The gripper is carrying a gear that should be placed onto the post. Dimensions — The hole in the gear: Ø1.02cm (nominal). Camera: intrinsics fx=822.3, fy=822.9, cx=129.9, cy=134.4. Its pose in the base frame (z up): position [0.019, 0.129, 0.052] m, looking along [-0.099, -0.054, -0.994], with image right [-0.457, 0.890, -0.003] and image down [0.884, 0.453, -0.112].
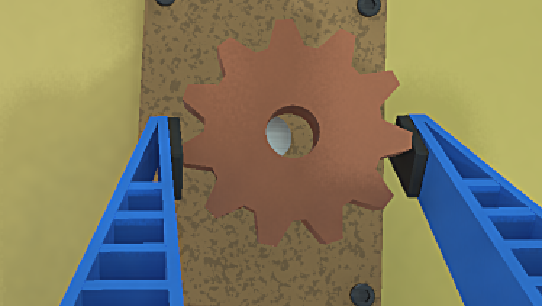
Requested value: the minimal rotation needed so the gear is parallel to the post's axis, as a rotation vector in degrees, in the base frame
[-5, -2, 0]

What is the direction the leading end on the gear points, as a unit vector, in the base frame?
[-0.04, 0.10, -0.99]

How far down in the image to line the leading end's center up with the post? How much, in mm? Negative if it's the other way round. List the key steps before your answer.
Leading end at (288, 138), post at (269, 137)
Gap along the axis ≈ 2.6 mm
Pushed straight on, it lands at (285, 139)
Its miss has a component of 2.3 px down in the image
Scale that way ≈ 4.76 px/mm
Offset = 2.3 / 4.76 = 0.5 mm
Final answer: -0.5

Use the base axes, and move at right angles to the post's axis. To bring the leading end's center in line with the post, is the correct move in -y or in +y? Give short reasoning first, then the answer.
Move right ≈ -3.4 mm, along [-0.46, 0.89, 0.00]
Move down in the image ≈ -0.5 mm, along [0.89, 0.46, 0.00]
y: -3.4 × 0.89 + -0.5 × 0.46 = -3.3 mm
Final answer: -y

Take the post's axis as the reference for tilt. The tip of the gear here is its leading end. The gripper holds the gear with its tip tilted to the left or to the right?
The tip is tilted to the right.

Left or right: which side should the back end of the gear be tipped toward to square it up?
Right

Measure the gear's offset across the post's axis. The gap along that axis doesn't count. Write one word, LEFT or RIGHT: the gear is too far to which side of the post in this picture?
RIGHT

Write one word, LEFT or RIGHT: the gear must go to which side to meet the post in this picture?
LEFT

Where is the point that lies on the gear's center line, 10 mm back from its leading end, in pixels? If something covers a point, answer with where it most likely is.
(292, 132)

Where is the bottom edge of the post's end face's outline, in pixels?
(269, 159)

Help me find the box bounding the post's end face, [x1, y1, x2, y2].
[247, 115, 291, 159]

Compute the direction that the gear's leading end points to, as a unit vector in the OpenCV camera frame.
[0.11, 0.12, 0.99]

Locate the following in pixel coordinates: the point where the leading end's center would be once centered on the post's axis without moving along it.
(271, 135)

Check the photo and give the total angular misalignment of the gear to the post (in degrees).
6°
